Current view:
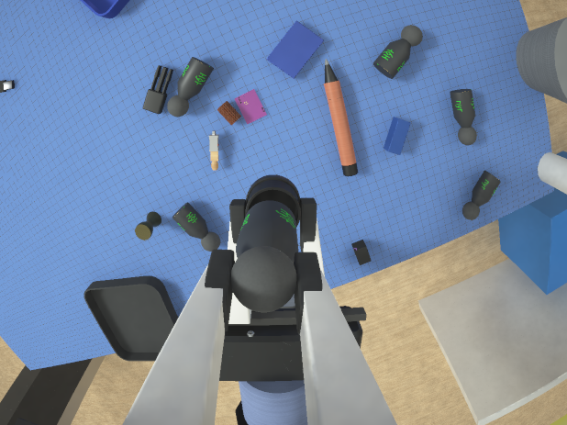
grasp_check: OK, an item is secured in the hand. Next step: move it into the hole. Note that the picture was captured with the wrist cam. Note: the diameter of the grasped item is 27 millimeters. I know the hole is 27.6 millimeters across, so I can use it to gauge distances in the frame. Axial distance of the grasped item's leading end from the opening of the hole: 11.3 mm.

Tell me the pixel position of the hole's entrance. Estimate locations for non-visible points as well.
[273, 214]
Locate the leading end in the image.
[270, 225]
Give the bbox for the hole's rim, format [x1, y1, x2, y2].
[248, 189, 298, 237]
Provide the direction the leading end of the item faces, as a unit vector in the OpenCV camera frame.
[0.01, -0.34, 0.94]
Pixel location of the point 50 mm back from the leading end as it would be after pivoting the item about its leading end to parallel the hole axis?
[268, 271]
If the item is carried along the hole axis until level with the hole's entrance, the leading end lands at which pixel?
[270, 218]
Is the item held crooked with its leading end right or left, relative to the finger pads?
right
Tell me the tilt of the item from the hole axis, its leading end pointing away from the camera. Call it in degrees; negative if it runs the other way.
-1
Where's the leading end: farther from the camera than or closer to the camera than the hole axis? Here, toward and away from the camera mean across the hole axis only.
farther
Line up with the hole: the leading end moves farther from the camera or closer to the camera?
closer
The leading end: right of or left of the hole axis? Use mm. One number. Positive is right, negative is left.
-2
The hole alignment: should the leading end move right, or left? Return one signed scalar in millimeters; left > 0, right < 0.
-2
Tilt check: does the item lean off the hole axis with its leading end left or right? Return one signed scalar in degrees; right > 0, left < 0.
2
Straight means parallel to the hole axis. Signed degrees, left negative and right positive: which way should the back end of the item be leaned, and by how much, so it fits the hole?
+2°
